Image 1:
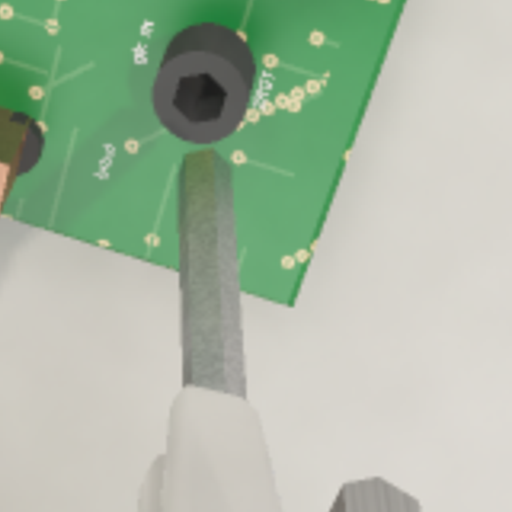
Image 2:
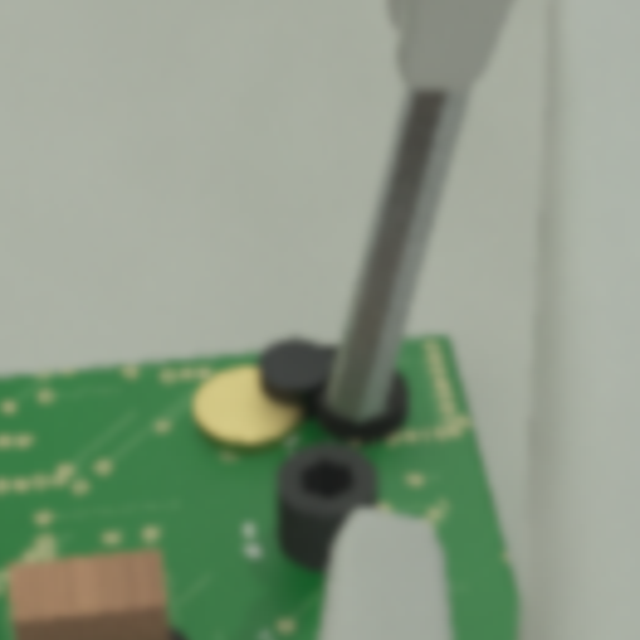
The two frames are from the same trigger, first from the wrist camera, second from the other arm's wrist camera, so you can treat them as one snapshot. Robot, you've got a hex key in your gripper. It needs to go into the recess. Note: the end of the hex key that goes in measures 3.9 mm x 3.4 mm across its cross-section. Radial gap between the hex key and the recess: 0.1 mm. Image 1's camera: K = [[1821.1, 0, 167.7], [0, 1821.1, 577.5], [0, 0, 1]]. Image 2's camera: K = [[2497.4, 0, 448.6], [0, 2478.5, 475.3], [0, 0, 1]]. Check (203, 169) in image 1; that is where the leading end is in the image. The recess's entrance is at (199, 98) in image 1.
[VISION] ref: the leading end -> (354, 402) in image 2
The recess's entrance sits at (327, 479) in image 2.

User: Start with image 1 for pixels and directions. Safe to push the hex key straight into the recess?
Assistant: Not yet. Swing the hex key's rear end 10° to the left and 5° nearer to the camera, pivoting on its leading end. Move the hex key 1.7 mm to the left and 1.4 mm nearer to the camera. Then guide it straight in.
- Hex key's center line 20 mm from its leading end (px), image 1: (212, 343)
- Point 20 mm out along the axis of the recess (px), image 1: (162, 221)
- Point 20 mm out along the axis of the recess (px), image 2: (324, 253)
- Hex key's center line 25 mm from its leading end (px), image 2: (432, 111)
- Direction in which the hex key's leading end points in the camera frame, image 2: [-0.21, 0.67, 0.71]
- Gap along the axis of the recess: 8.2 mm
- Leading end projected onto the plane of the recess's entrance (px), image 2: (354, 490)
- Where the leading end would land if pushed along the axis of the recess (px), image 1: (217, 122)
